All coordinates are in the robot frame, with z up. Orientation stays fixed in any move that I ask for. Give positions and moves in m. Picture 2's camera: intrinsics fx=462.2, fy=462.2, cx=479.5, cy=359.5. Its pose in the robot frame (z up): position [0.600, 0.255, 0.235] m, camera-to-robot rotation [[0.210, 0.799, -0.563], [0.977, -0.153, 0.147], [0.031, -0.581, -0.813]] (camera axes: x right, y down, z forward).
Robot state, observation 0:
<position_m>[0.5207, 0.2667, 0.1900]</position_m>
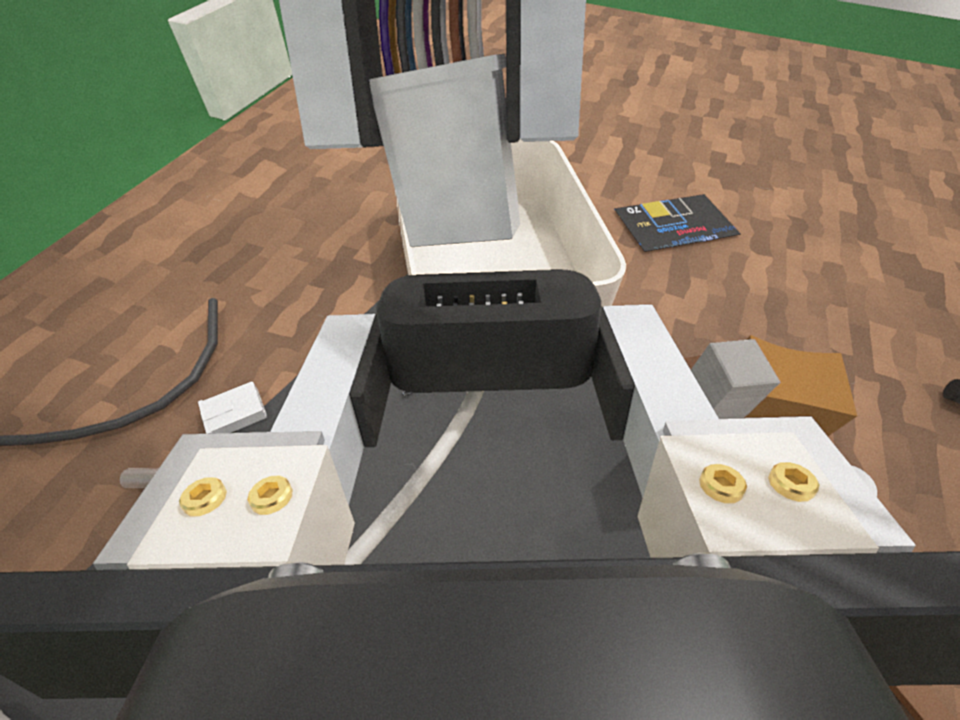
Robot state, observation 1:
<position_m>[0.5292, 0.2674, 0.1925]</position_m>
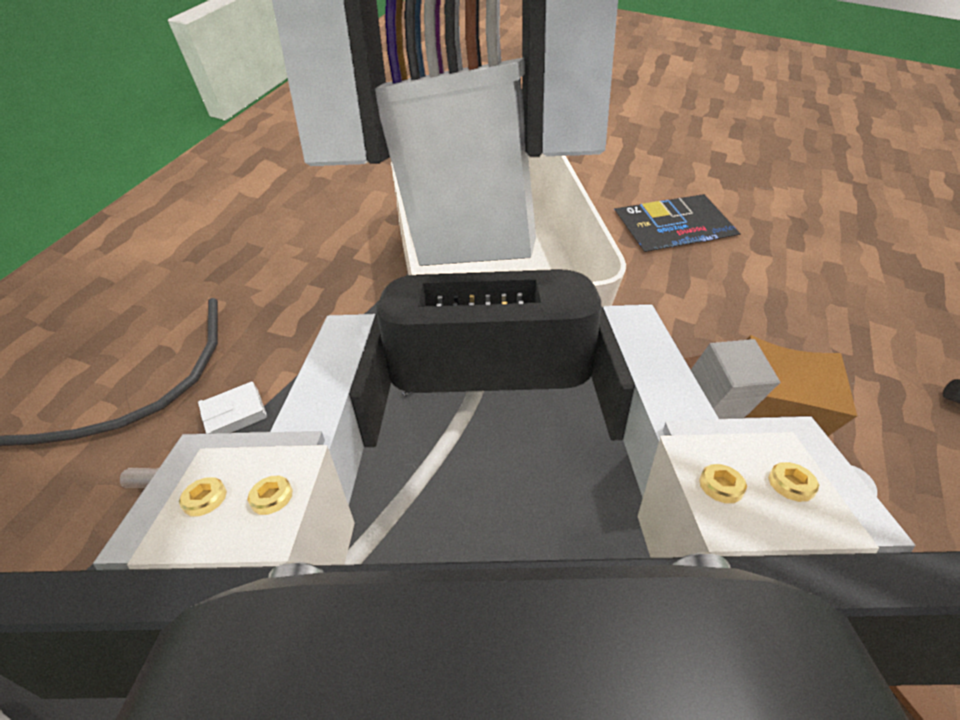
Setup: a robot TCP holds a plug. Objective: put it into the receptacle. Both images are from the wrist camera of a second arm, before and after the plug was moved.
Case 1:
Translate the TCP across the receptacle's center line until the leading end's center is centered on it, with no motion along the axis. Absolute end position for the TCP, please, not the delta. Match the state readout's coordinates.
[0.5346, 0.2662, 0.1943]
